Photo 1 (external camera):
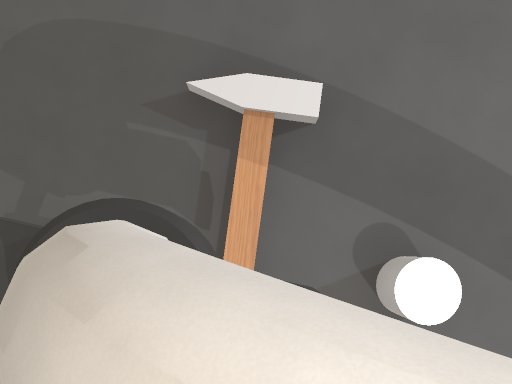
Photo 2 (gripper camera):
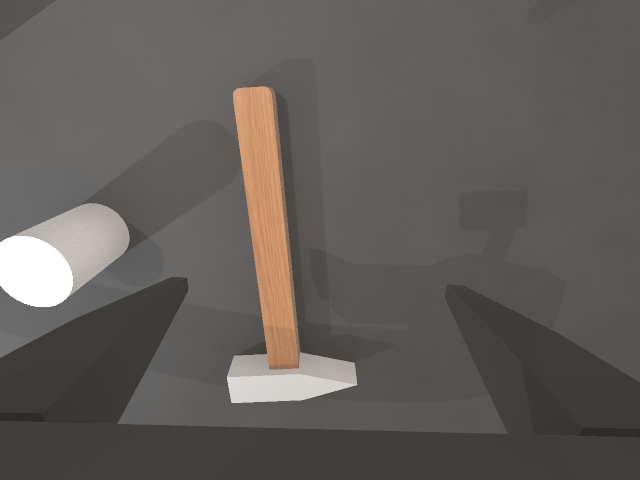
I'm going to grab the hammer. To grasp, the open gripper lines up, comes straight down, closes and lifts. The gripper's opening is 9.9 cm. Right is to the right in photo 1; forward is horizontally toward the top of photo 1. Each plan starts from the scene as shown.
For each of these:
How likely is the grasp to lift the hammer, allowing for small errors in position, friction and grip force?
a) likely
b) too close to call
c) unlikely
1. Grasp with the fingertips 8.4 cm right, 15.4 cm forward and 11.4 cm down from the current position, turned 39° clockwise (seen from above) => c
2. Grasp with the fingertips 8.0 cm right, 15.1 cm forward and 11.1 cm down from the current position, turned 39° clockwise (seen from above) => c
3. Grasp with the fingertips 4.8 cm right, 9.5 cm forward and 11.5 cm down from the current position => a
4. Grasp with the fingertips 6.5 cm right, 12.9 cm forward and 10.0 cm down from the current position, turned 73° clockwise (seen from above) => b
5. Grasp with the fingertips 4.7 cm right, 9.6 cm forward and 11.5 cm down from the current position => a
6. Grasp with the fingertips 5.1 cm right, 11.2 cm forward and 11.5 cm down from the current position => a
